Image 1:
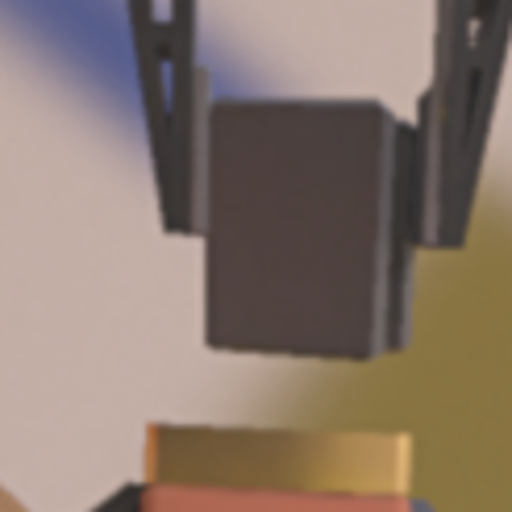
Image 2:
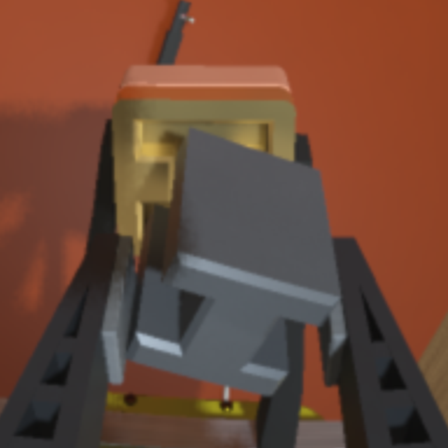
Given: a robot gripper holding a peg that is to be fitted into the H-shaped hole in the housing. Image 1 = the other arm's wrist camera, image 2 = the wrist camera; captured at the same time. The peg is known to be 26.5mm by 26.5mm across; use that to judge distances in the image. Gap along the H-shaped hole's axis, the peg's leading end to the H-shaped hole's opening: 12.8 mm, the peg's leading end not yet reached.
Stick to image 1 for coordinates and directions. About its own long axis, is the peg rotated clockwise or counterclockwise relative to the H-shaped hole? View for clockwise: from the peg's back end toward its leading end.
clockwise
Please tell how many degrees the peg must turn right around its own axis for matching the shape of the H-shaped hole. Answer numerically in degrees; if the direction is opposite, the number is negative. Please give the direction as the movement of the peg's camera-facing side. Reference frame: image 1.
+21
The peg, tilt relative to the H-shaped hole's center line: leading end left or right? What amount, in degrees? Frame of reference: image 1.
right, 1°
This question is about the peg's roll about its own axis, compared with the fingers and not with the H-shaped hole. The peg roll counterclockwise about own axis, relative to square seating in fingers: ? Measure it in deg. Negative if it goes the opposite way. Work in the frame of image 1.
-21
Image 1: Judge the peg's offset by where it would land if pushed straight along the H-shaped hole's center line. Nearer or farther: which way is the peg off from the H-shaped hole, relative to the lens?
Farther
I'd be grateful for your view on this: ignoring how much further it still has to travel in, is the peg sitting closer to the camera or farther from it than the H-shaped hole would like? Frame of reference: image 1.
farther
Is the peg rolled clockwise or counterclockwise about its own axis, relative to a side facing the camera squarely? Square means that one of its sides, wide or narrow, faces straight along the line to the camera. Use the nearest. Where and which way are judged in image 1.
clockwise
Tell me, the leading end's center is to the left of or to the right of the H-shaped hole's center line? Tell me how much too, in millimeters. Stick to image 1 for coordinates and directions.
right, 5.1 mm
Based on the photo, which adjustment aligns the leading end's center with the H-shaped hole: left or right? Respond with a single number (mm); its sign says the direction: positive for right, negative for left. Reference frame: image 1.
-5.1
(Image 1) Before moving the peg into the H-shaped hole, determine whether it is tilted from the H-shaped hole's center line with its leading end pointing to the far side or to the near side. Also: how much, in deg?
far side, 9°
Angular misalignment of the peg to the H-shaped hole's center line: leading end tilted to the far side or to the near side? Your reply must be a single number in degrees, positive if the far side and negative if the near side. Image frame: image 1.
+9
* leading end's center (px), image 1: (312, 351)
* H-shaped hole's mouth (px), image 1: (277, 429)
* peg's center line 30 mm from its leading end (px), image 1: (319, 158)
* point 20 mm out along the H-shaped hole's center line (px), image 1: (282, 302)
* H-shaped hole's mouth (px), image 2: (203, 182)
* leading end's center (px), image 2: (229, 197)
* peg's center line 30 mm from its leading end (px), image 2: (228, 305)
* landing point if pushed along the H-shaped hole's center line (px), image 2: (228, 169)
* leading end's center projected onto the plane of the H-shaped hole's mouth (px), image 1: (308, 431)
